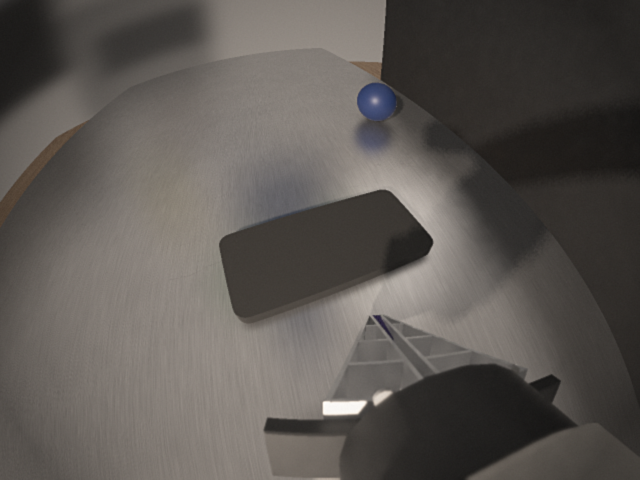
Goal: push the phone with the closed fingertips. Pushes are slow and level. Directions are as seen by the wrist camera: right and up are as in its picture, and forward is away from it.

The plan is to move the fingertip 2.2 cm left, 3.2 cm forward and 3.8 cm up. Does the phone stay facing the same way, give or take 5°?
Yes.
